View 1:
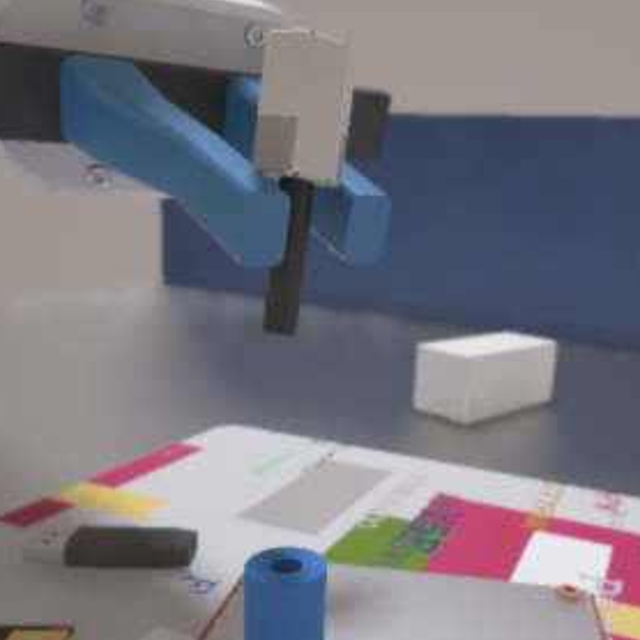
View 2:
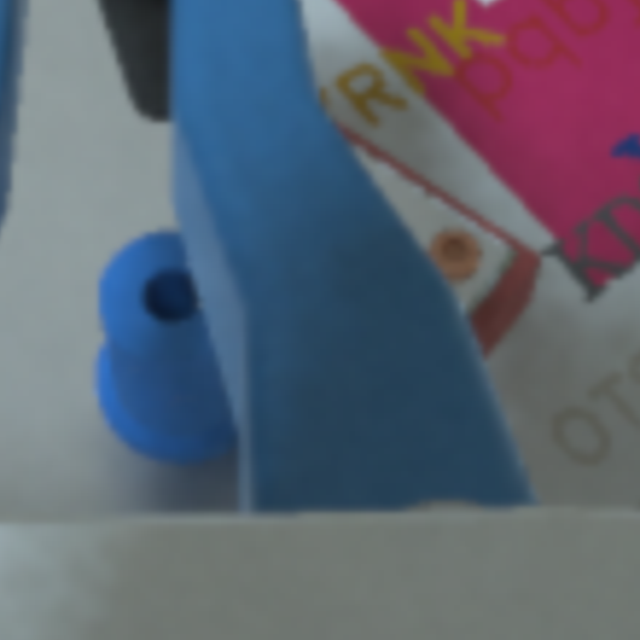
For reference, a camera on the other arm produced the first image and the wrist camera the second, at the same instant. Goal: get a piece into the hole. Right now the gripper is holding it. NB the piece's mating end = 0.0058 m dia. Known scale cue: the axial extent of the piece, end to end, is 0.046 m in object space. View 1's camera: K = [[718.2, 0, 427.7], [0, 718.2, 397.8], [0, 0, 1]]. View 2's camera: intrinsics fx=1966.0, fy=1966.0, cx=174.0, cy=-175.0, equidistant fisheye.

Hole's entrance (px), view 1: (286, 565)
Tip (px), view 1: (279, 332)
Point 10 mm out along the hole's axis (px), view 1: (287, 514)
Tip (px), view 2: (164, 91)
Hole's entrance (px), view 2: (171, 295)
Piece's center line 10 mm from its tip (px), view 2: (144, 26)
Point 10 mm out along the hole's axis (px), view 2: (165, 251)
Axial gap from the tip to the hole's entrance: 43.0 mm
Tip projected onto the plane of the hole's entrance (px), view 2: (187, 309)
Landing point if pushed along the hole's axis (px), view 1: (274, 563)

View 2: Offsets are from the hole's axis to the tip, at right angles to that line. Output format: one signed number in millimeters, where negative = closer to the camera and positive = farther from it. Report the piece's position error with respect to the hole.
-1.8

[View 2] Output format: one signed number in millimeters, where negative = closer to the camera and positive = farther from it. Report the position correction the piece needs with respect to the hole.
1.8

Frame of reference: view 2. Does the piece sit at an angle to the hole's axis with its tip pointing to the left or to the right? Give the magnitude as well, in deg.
5.9° right

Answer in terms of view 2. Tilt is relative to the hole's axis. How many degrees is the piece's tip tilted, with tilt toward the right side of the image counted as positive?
5.9°

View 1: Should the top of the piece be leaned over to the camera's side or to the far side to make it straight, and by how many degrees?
To the camera's side, 2.6 degrees.

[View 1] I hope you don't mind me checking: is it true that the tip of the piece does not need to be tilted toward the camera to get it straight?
Yes
